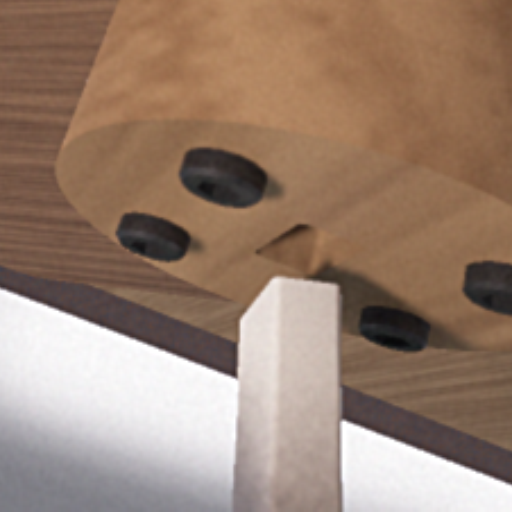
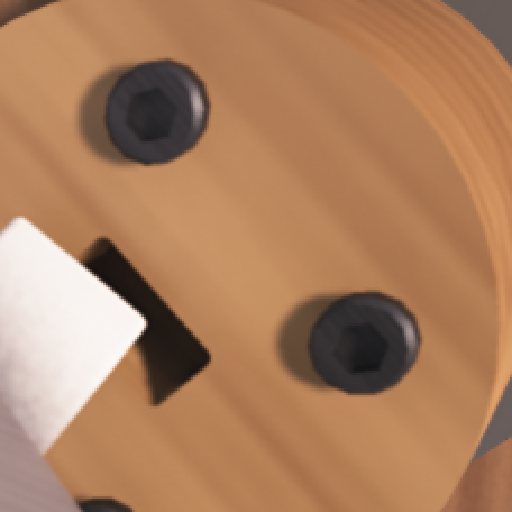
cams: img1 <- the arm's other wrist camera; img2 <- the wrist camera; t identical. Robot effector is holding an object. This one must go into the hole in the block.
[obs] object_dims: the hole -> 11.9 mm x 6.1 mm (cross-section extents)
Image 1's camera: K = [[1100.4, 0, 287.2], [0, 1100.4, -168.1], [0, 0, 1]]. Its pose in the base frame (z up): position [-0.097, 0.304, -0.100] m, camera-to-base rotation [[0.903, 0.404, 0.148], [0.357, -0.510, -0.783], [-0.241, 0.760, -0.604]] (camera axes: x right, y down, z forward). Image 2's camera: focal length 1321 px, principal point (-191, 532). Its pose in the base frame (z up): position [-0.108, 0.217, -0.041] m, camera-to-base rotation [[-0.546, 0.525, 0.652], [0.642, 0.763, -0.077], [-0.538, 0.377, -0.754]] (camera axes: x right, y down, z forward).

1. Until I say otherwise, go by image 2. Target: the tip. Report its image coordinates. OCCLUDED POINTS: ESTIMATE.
(60, 295)

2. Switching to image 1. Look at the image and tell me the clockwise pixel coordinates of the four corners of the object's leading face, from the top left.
(274, 276), (342, 285), (301, 329), (238, 321)

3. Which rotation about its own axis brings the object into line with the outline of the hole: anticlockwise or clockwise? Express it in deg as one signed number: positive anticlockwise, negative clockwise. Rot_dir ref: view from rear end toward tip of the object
-5

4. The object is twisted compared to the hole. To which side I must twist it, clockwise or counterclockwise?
Clockwise

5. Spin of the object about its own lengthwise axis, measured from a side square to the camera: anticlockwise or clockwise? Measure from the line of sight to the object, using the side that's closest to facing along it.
clockwise

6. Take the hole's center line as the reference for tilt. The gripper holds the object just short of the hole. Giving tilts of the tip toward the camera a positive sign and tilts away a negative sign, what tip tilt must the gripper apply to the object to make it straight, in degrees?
+4°

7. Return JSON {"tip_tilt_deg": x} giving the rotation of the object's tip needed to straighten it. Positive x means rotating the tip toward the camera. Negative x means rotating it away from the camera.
{"tip_tilt_deg": 4}

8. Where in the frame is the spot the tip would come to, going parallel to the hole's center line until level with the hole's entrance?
(298, 264)

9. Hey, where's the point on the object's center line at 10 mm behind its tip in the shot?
(286, 431)

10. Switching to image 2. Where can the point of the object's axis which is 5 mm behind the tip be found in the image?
(29, 329)

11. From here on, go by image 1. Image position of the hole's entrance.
(307, 250)

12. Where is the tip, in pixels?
(288, 304)

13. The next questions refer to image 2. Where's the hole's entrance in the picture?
(128, 322)

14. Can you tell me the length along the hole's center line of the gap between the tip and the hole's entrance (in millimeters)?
3.5

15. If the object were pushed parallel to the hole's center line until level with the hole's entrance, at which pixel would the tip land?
(79, 284)

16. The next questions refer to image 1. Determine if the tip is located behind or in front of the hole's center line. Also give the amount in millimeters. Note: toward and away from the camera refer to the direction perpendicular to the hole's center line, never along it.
4.5 mm behind

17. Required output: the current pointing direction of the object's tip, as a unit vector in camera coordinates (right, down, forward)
[0.02, -0.74, 0.67]

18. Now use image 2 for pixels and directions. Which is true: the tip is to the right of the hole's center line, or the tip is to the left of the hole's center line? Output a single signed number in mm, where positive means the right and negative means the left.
-4.0

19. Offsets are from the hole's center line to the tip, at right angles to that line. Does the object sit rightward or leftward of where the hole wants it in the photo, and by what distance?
Leftward, 4.0 mm

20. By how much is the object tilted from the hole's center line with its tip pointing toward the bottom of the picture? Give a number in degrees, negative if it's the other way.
-13
